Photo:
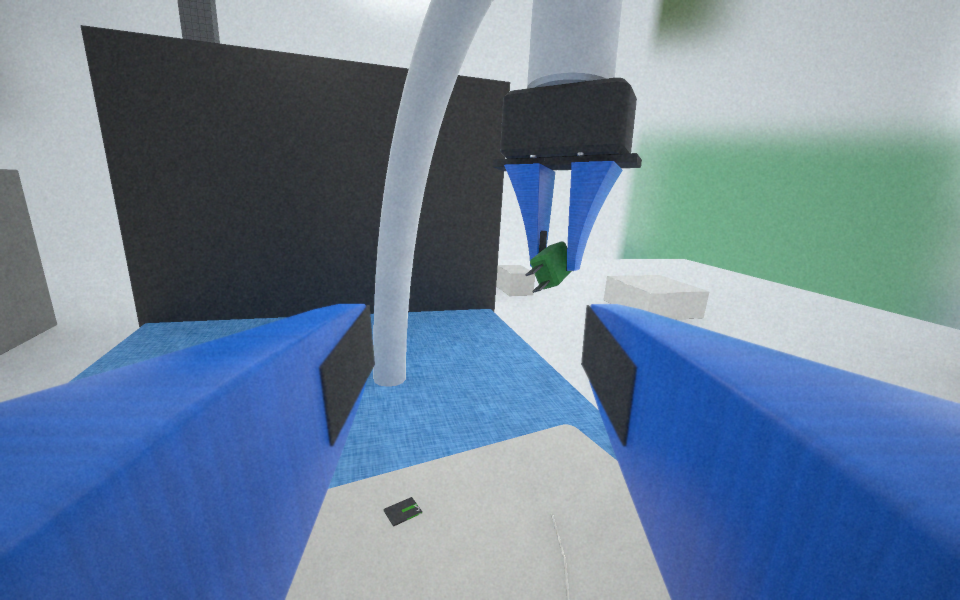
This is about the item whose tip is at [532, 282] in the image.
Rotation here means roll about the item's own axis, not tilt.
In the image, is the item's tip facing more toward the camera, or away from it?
toward
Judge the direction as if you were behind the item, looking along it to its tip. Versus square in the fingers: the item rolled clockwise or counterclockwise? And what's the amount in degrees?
clockwise, 22°
